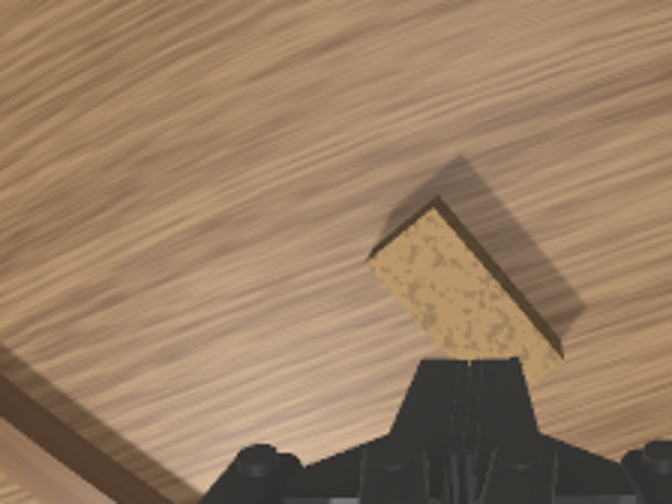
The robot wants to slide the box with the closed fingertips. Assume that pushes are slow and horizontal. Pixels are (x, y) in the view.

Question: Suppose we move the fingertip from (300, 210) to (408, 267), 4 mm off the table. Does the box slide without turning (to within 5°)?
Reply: Yes
